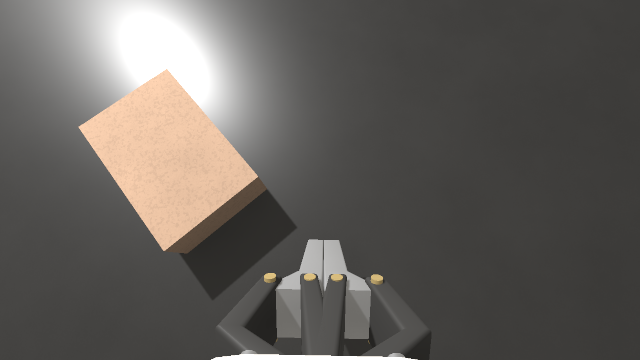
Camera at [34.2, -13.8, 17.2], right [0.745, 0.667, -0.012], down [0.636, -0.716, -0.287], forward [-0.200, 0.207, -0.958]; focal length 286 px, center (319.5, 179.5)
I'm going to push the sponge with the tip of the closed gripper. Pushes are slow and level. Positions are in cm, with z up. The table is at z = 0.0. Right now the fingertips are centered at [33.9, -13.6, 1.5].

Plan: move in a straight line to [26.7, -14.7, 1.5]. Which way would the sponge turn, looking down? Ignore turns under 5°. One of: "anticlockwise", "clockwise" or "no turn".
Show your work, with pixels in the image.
The push goes from [323, 258] to [216, 185].
In the image, it goes mostly left.
The center of mass is at [176, 159].
The push's line passes through the center of mass.
Pushing left, through the center of mass, slides it with almost no turn.
Answer: no turn

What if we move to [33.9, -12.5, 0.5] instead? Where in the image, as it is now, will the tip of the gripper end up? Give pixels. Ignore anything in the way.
[335, 244]

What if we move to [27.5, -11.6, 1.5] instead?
[263, 157]

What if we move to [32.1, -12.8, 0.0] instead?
[309, 227]
